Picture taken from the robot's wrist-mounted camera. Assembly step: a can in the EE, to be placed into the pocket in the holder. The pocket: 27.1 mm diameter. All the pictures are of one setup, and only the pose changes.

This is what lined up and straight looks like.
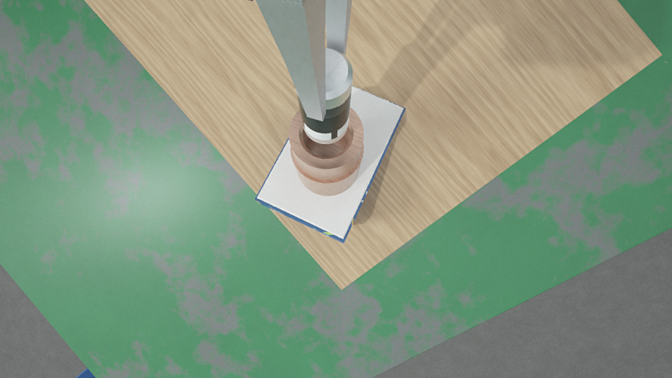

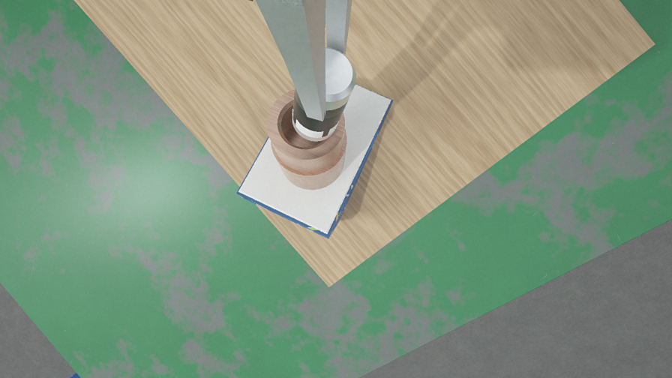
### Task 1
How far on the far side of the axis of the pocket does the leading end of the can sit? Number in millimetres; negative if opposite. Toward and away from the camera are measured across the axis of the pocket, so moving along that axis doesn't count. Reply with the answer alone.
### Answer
-1.8
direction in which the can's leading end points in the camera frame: [-0.17, 0.20, 0.96]
